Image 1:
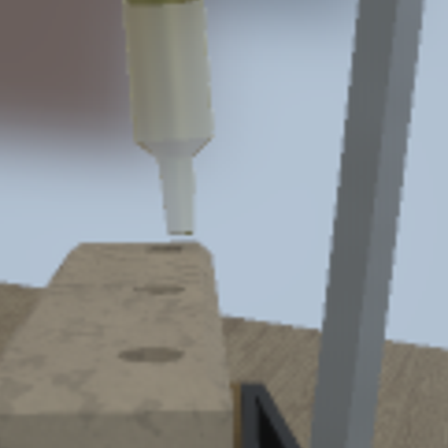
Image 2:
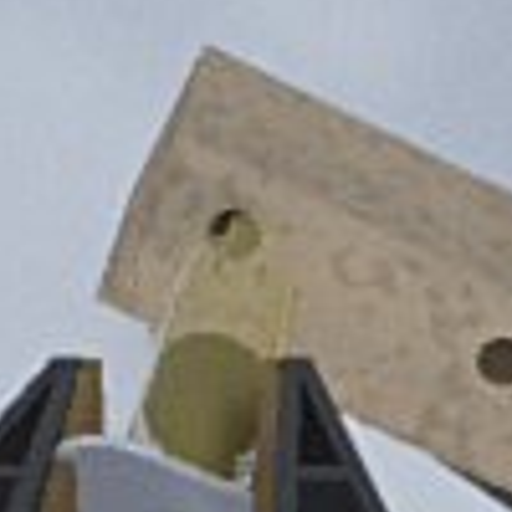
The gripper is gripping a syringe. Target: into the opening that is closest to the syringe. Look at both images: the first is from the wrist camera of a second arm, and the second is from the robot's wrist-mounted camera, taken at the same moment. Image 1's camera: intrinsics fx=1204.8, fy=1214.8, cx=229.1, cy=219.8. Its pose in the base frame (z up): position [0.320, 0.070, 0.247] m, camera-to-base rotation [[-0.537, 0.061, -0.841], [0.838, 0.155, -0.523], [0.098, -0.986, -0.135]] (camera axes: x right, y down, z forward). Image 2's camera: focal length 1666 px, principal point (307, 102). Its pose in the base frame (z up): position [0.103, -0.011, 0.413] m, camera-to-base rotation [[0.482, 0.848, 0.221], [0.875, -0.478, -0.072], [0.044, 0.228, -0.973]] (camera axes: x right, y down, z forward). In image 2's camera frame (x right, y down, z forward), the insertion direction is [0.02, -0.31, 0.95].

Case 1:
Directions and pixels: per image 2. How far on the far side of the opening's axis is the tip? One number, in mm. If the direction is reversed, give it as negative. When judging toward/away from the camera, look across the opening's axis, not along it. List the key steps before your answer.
Image 2: tip at (249, 228), opening at (233, 234)
Image 1: tip at (181, 234), opening at (165, 249)
Let g be the gap along the axis, d the offset away from image 2's camera, and s the offset to the right in image 2
s ≈ 1.9 mm
In image 2 it looks -1.1 mm out along the axis: 0.39 g + 0.92 d - 0.01 s = -1.1
In image 1 it looks 2.4 mm out along the axis: 0.99 g - 0.04 d - 0.13 s = 2.4
Solving: g = 2.6 mm, d = -2.3 mm
Answer: -2.3
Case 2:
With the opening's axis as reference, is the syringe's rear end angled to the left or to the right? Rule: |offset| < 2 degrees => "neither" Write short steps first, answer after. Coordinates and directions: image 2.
Tip at (249, 228)
50 mm back along its center line: (193, 450)
If it were straight, that would be at (220, 430)
The difference has a component of 23.5 px to the left
At about 10.56 px/mm, that's 23.5 / 10.56 = 2.2 mm
Its rear end leans asin(2.2 / 50) = 3° that way, so its tip points to the right
Answer: left
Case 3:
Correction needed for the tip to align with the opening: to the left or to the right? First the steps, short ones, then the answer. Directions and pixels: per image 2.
Tip at (249, 228), opening at (233, 234)
Gap along the axis ≈ 2.6 mm
Pushed straight in, it lands at (251, 220)
Its miss has a component of 15.2 px to the right
Scale that way ≈ 8.02 px/mm
Offset = 15.2 / 8.02 = 1.9 mm
Answer: left
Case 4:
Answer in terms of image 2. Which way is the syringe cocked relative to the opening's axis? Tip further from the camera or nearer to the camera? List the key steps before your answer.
Tip at (249, 228)
50 mm back along its center line: (193, 450)
If it were straight, that would be at (220, 430)
The difference has a component of 24.2 px further from the camera
At about 9.36 px/mm, that's 24.2 / 9.36 = 2.6 mm
Its rear end leans asin(2.6 / 50) = 3° that way, so its tip points nearer to the camera
Answer: nearer
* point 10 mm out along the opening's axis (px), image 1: (164, 188)
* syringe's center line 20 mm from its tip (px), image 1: (171, 111)
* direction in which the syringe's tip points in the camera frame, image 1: [0.07, 0.99, 0.09]
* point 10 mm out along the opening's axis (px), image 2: (228, 267)
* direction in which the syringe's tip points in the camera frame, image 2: [0.08, -0.35, 0.93]
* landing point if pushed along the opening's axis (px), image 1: (181, 250)
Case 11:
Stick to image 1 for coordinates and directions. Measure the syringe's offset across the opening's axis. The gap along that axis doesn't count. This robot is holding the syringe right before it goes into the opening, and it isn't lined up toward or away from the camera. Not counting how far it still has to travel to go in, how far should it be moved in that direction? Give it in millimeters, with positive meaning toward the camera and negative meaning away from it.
-1.2 mm
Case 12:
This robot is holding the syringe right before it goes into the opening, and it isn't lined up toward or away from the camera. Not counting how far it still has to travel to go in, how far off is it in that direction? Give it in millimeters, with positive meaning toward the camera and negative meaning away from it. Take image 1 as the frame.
+1.2 mm
